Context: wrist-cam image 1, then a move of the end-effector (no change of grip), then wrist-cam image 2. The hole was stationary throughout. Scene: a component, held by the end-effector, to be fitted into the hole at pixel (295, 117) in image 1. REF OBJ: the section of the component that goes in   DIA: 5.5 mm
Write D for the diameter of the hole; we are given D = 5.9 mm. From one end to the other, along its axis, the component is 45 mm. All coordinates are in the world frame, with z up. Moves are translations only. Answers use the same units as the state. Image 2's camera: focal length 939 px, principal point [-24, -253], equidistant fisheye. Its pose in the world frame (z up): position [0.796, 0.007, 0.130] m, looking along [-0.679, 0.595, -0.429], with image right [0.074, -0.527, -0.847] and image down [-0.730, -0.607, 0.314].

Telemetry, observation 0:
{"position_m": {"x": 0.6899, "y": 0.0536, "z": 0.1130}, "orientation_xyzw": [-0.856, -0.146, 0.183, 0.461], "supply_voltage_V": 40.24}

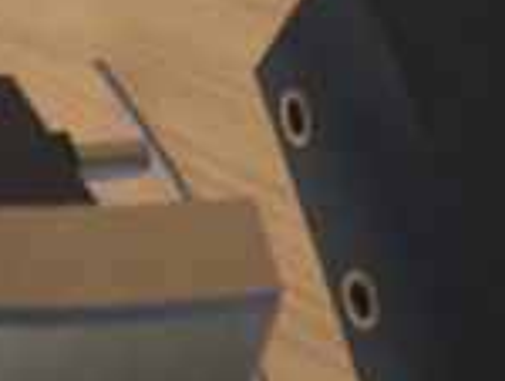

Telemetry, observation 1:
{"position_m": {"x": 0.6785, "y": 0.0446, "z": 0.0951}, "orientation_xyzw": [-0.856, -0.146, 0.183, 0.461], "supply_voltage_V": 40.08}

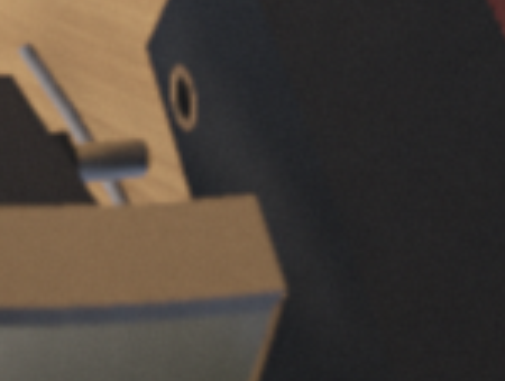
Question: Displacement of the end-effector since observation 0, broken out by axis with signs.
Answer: {"x": -0.0114, "y": -0.0090, "z": -0.0179}
